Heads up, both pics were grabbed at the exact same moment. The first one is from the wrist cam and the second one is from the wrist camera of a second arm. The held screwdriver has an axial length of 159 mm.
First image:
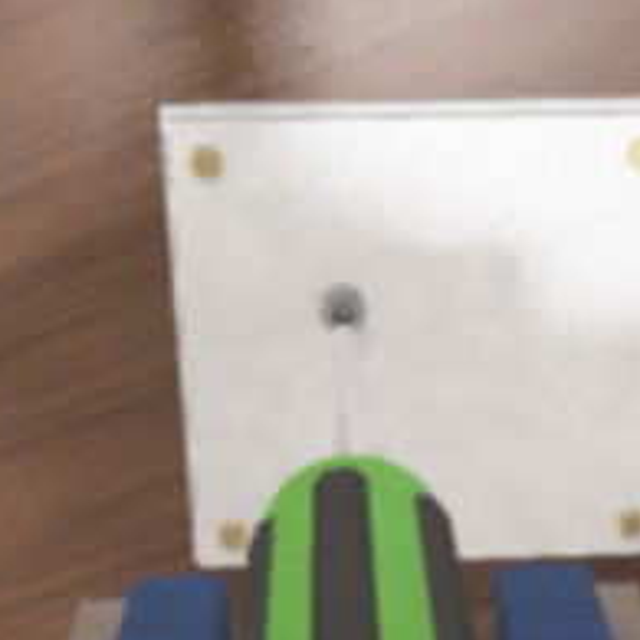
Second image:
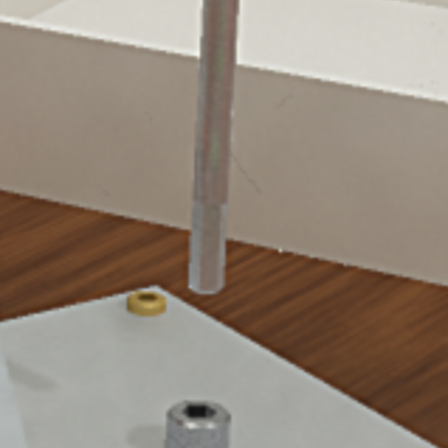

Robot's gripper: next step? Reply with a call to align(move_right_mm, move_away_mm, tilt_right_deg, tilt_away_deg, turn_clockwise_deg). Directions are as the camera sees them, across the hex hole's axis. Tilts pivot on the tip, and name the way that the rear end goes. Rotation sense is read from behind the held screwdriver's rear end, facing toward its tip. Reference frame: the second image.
align(0.0, 0.0, 0, 0, 0)
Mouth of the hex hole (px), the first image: [343, 313]
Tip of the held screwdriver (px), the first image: [343, 336]
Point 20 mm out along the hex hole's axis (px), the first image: [344, 346]
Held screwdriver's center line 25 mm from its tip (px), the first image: [346, 382]
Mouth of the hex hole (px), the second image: [199, 411]
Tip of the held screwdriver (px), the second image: [205, 288]
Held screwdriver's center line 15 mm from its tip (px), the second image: [212, 153]
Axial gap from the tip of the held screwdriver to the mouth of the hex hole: 1.41 cm
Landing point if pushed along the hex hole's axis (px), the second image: [198, 411]
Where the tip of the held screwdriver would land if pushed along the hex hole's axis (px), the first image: [343, 313]
